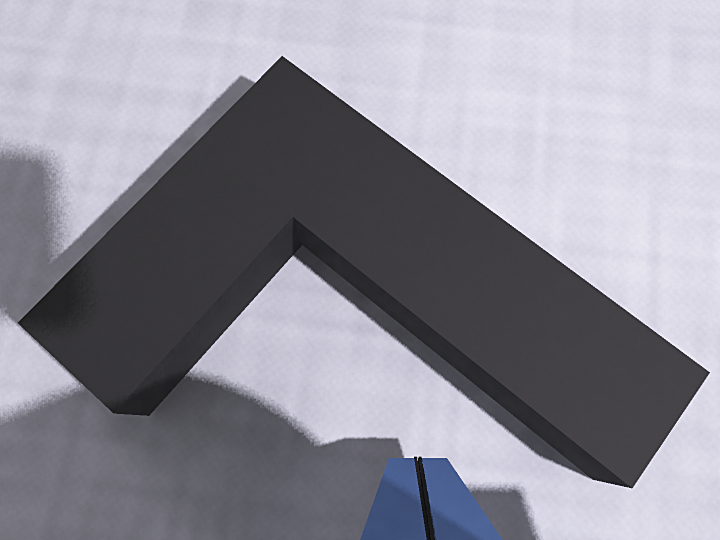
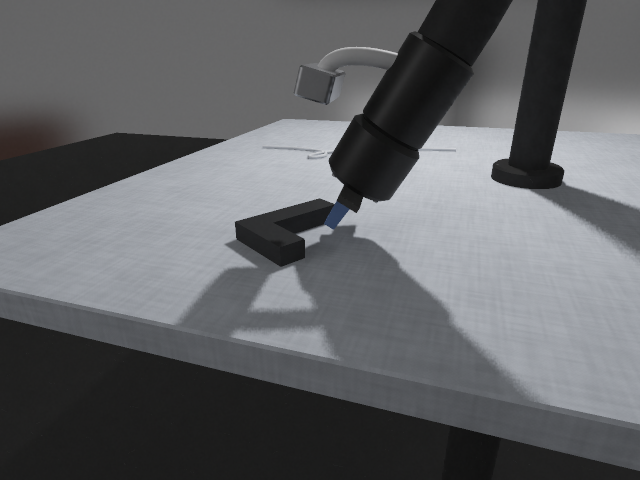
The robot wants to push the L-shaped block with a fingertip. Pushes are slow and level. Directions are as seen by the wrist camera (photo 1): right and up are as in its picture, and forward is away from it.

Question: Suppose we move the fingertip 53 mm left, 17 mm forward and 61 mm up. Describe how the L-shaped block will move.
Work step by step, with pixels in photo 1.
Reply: The push goes from (416, 482) to (166, 174).
In photo 1, it goes mostly up.
The center of mass is at (351, 268).
The push's line passes left of the center of mass.
Pushing up, left of the center of mass, turns it clockwise.
Answer: It slides, and turns clockwise by about 20° (seen from above).
